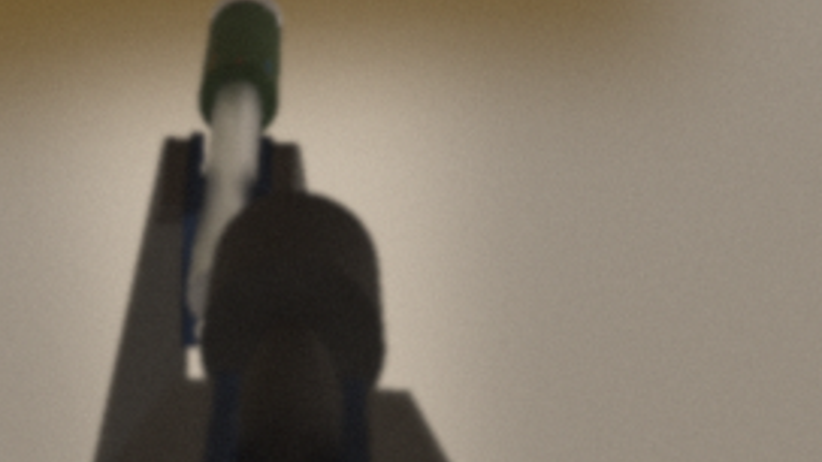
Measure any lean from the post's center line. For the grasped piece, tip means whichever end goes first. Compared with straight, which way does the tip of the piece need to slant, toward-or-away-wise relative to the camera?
Toward the camera
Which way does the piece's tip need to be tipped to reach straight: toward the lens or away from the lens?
Toward the lens, by 2°.
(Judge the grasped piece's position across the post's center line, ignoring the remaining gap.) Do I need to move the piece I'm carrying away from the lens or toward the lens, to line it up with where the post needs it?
I need to move it away from the lens.
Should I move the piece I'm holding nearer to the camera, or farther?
I should move it farther.
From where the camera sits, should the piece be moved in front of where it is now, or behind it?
behind
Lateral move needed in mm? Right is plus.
-7.7 mm
